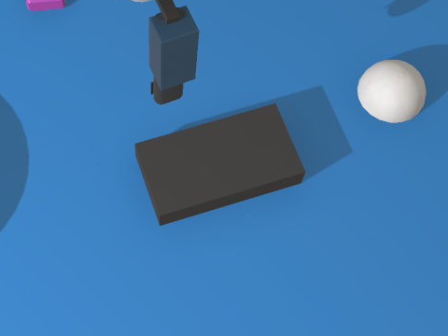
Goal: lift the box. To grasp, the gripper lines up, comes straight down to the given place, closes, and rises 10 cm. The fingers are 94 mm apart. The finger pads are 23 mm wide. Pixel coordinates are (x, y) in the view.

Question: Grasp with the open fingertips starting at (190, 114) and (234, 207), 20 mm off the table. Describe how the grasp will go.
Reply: It's held firmly, and lifts cleanly.
